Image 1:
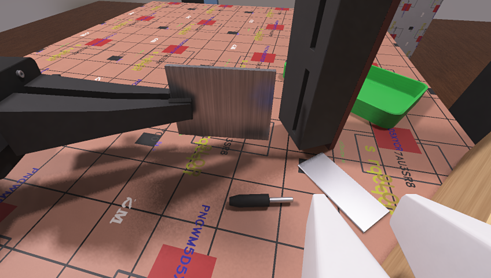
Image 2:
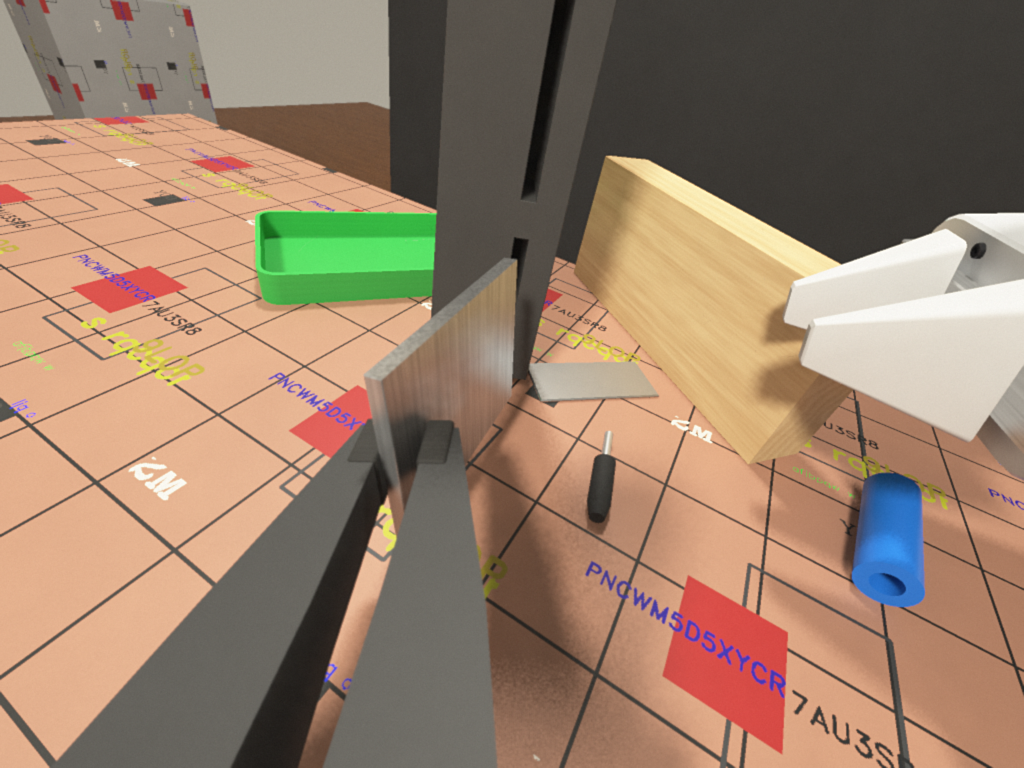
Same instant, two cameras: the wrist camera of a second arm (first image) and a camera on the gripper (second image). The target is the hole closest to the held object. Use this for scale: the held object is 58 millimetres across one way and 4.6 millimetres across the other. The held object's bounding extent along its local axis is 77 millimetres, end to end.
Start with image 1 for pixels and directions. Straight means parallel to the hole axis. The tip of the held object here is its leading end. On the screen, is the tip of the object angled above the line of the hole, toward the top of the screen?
No
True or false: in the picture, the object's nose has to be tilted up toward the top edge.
True
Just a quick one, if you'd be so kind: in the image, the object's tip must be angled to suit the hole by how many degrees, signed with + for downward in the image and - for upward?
-14°
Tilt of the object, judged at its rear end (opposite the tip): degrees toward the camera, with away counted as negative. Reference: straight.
-16°
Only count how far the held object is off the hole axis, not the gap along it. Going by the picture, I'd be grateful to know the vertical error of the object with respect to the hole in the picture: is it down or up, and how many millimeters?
Up, 1 mm
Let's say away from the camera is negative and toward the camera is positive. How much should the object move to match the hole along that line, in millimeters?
-1 mm
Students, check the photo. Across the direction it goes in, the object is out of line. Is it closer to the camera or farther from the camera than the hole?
Closer
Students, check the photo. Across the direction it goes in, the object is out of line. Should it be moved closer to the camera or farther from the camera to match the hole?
Farther
